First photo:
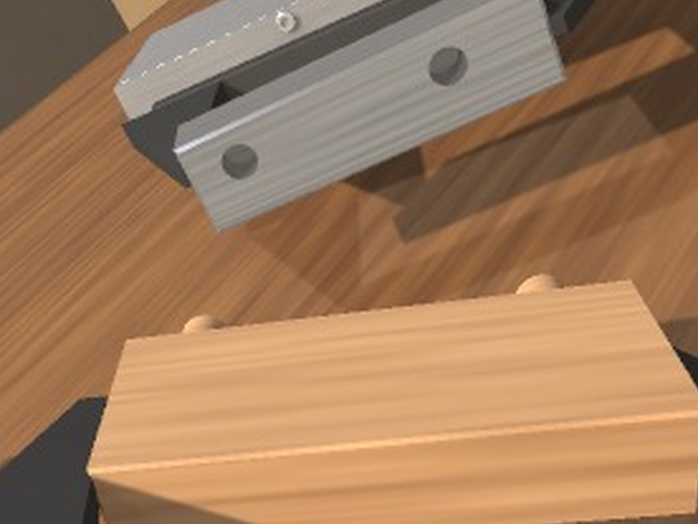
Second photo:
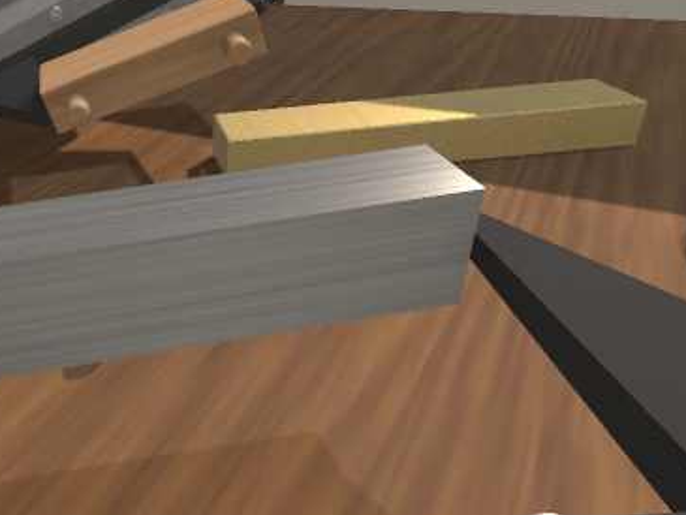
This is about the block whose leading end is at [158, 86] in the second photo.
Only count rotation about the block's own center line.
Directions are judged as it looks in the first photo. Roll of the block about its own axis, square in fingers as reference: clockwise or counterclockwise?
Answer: counterclockwise

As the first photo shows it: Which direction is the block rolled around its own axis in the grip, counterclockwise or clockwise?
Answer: counterclockwise

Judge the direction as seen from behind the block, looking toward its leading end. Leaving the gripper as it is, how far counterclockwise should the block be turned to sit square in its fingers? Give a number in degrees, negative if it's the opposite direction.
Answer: -5
